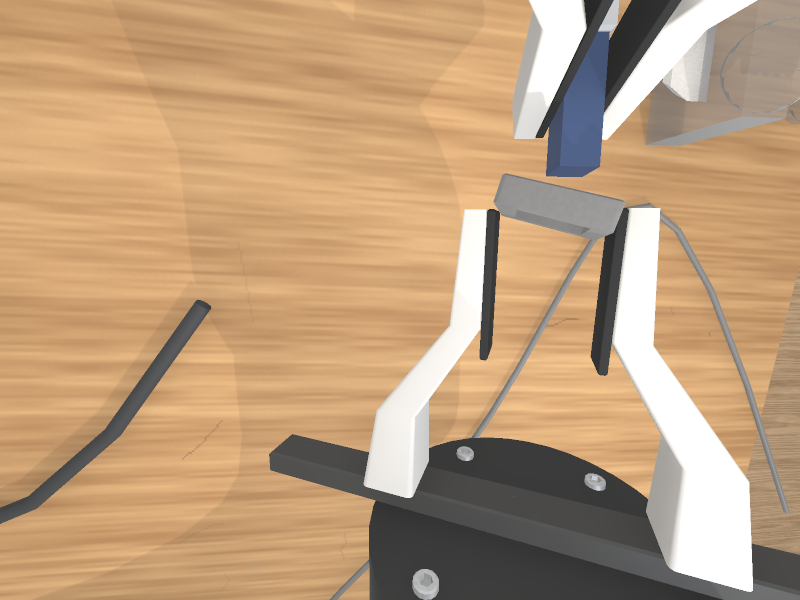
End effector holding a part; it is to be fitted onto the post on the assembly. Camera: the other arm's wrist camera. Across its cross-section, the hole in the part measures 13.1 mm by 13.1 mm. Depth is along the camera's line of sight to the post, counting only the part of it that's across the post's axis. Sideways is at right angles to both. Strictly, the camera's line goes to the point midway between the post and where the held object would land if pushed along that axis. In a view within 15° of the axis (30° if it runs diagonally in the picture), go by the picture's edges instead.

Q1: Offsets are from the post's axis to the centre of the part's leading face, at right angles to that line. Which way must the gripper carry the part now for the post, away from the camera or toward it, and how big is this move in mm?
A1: Away from the camera, 2 mm.
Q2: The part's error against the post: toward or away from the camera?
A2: Toward
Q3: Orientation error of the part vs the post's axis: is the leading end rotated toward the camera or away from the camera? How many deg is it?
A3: 1 degree toward
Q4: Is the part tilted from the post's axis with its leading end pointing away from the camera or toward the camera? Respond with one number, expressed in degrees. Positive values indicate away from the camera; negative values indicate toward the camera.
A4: -1
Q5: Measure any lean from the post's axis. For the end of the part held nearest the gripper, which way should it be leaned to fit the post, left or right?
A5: right
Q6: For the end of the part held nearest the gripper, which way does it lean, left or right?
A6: left
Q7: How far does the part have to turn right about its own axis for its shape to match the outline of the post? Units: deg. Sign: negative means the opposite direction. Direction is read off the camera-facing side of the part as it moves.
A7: 17
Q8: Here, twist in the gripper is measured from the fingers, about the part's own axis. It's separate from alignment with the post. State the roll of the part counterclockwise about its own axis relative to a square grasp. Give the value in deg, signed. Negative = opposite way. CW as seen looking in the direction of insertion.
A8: 0
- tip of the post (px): x=571, y=171
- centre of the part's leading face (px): x=557, y=196
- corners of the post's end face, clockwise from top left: x=545, y=176, x=559, y=166, x=599, y=166, x=582, y=177
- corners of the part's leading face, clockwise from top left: x=502, y=172, x=627, y=200, x=604, y=216, x=509, y=193
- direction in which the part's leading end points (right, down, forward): [0.28, -0.94, -0.19]
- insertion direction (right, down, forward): [0.03, -1.00, -0.08]
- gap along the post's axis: 5 mm
